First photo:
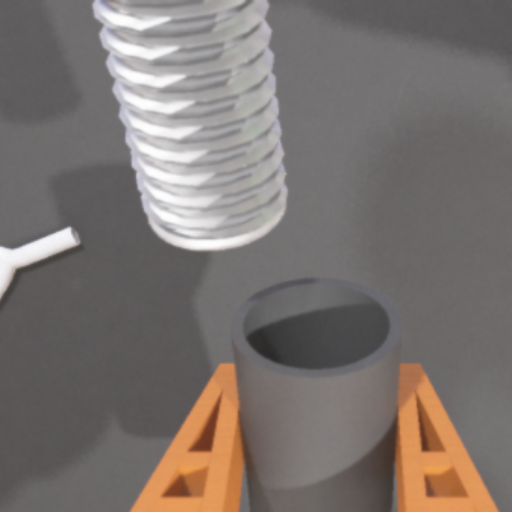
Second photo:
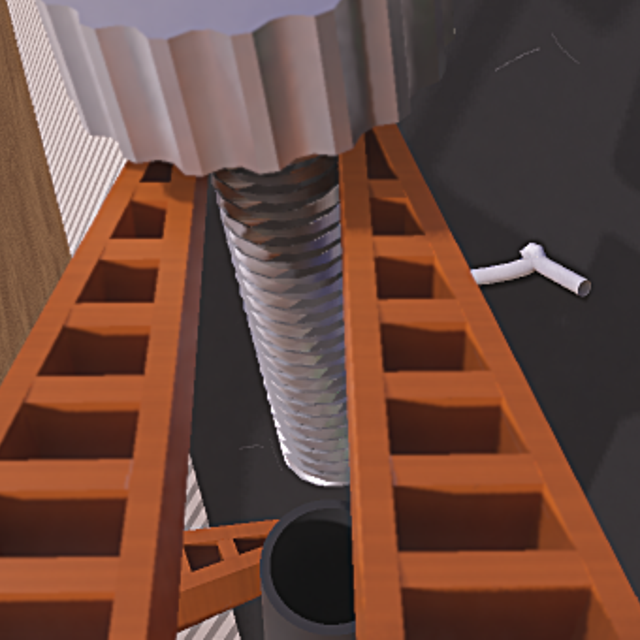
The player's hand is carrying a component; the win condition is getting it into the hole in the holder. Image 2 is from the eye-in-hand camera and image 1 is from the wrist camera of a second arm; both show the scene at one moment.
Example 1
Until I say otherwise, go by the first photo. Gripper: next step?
Swing the component's rear end 3.0° to the right and 6.6° further from the camera, pivoting on its tip. Shift the component 12.8 mm to the right and 8.2 mm nearer to the camera. Then guide it straight in.
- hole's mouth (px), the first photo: (316, 323)
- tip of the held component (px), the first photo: (218, 210)
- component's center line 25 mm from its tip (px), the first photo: (186, 31)
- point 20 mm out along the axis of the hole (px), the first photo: (313, 196)
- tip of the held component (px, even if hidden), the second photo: (337, 439)
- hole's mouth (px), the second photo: (331, 563)
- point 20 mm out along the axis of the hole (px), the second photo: (332, 499)
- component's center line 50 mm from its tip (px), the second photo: (297, 239)
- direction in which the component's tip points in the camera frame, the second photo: [0.13, 0.76, 0.64]
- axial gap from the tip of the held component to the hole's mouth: 14.4 mm
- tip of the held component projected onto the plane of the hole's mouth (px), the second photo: (336, 485)
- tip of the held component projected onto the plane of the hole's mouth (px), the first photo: (227, 297)
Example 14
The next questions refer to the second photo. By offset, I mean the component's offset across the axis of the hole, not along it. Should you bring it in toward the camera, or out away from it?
In toward the camera
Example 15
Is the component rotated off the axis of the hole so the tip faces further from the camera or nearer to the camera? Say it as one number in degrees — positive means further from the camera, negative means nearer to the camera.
0.7
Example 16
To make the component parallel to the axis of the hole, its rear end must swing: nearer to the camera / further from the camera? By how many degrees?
further, 0.7°
